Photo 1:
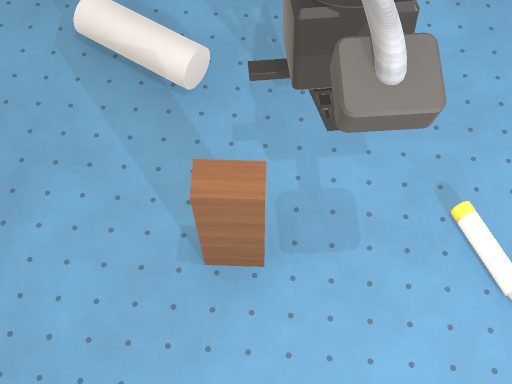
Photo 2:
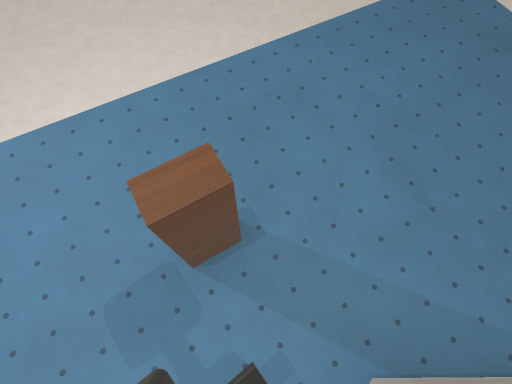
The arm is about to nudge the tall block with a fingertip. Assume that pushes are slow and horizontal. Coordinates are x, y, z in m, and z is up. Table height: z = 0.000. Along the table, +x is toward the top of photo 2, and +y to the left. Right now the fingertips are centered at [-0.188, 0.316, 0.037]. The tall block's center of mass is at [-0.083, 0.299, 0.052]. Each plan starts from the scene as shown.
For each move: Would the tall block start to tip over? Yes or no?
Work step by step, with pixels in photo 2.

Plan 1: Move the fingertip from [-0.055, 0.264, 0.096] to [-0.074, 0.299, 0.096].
Center of mass: [199, 218]
Path: [257, 139] to [185, 171]
The push is 0.096 m up, and the edge of the base is 0.021 m past the center of mass.
Tipping takes table friction over about 0.2, and most tables have more.
Answer: Yes

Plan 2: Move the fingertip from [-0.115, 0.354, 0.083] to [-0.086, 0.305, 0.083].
Center of mass: [199, 218]
Path: [65, 262] to [178, 204]
The push is 0.083 m up, and the edge of the base is 0.021 m past the center of mass.
Tipping takes table friction over about 0.3, and most tables have more.
Answer: Yes
